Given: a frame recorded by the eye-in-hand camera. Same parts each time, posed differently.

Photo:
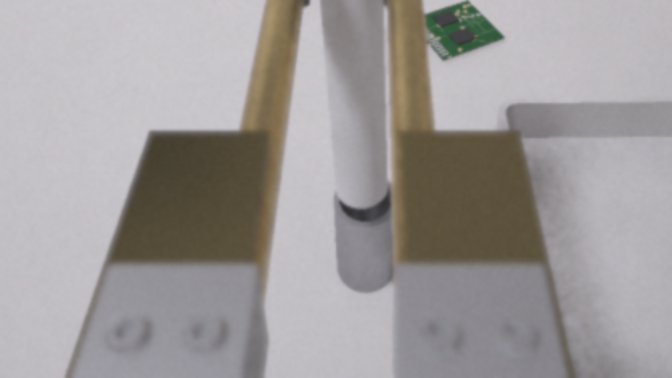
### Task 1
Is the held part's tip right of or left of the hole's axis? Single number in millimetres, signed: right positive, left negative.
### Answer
-1
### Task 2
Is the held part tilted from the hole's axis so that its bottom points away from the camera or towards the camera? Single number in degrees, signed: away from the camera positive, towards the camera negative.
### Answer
0
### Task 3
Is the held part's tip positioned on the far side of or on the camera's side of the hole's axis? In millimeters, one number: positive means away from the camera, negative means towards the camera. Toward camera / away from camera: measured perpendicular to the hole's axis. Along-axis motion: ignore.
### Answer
-4
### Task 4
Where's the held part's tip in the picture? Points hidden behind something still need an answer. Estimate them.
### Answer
(361, 185)
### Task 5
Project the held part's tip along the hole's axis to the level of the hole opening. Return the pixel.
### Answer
(362, 211)
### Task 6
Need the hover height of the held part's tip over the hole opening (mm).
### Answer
12

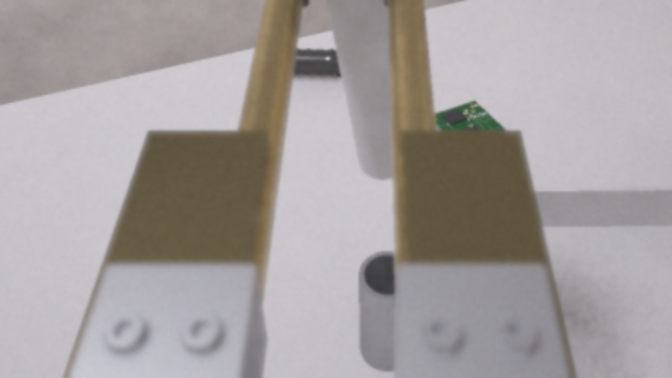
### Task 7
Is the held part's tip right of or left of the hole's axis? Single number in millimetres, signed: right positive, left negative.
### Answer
-2
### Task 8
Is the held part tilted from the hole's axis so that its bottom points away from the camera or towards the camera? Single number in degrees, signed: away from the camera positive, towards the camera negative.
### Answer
17
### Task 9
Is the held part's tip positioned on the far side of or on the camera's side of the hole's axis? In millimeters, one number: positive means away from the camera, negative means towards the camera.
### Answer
-2
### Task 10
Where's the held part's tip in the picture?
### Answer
(383, 157)
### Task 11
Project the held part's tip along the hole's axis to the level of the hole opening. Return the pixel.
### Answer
(382, 278)
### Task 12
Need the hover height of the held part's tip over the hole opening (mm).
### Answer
49

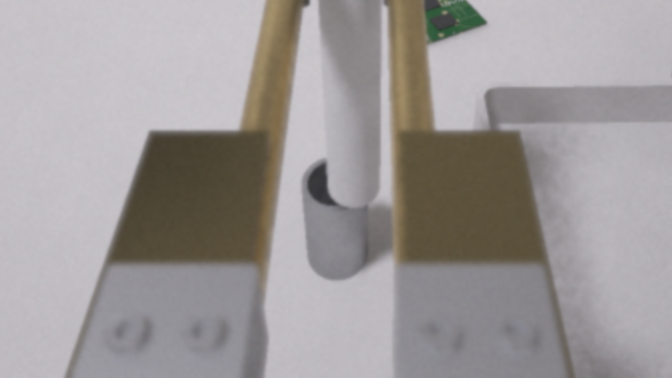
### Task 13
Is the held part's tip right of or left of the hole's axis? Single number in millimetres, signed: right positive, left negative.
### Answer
6
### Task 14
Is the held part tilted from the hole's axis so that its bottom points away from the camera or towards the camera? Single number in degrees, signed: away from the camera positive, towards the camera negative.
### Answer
0
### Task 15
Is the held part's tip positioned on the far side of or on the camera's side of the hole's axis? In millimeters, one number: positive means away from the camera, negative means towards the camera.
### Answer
-2
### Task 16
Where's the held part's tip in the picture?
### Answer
(354, 184)
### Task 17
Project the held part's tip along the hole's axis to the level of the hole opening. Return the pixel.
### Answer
(354, 188)
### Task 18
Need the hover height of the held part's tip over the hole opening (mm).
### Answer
2

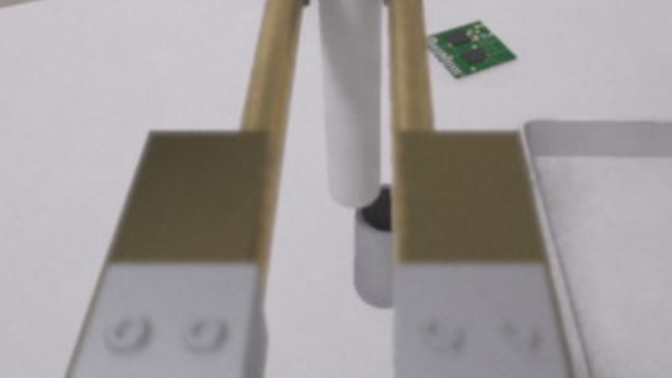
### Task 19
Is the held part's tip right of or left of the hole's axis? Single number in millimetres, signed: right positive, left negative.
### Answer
-10
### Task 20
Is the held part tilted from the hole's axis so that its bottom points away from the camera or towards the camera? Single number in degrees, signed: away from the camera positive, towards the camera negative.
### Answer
3
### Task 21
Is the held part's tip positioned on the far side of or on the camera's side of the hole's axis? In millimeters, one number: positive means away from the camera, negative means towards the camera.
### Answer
-2
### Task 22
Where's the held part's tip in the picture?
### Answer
(354, 185)
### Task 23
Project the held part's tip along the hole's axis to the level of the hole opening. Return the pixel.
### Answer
(353, 213)
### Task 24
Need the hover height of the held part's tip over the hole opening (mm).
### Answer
12

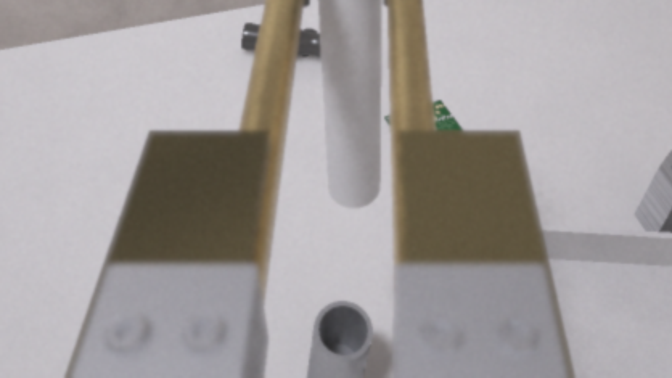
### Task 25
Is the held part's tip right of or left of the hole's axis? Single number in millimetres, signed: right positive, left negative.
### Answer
-4
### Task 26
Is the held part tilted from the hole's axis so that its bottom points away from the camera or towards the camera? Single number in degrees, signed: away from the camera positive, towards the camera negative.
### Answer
1
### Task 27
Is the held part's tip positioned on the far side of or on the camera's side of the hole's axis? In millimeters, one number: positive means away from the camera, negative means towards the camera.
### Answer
8
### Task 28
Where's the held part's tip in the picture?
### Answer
(354, 185)
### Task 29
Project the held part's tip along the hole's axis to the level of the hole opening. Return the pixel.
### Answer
(335, 301)
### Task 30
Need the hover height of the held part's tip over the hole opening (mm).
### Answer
59
